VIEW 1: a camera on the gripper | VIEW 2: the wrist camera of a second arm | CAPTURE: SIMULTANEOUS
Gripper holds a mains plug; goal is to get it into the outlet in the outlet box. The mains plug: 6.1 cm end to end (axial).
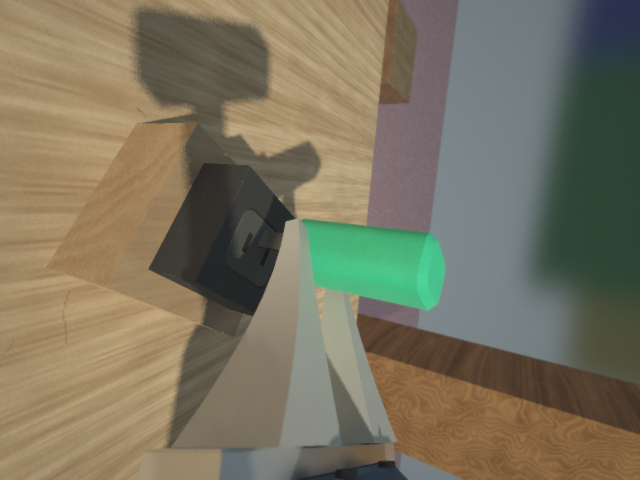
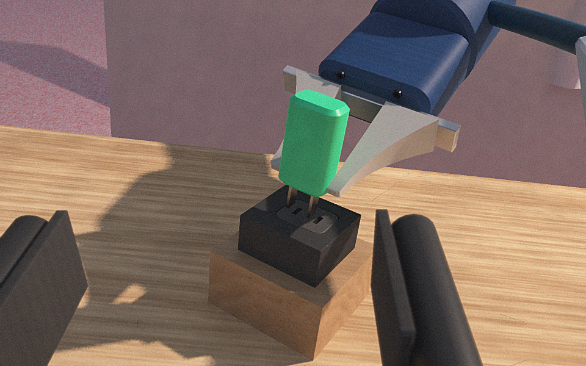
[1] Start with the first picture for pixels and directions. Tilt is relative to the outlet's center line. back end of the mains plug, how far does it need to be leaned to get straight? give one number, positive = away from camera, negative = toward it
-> +2°
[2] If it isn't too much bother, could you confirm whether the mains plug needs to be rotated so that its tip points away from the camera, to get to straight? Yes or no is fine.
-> No
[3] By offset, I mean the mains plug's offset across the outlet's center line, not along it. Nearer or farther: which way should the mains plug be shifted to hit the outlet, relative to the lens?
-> Nearer
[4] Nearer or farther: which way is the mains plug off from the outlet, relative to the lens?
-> Farther
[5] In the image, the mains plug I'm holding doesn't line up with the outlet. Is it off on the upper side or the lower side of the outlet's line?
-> upper
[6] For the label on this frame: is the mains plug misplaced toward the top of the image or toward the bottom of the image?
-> Top
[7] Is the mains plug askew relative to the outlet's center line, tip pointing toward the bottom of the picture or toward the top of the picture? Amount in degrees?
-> 1° down
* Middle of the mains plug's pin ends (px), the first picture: [270, 246]
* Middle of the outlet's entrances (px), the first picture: [256, 249]
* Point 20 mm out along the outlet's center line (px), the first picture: [302, 258]
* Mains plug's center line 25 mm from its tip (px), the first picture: [328, 256]
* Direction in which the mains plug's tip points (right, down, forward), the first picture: [-0.86, -0.12, 0.49]
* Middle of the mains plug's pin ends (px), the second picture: [300, 210]
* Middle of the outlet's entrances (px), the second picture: [307, 215]
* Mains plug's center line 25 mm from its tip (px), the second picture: [308, 168]
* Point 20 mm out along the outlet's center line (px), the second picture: [312, 181]
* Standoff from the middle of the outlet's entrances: 3 mm
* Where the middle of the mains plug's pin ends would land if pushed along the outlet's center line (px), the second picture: [300, 216]
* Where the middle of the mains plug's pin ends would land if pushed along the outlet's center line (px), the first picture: [263, 245]
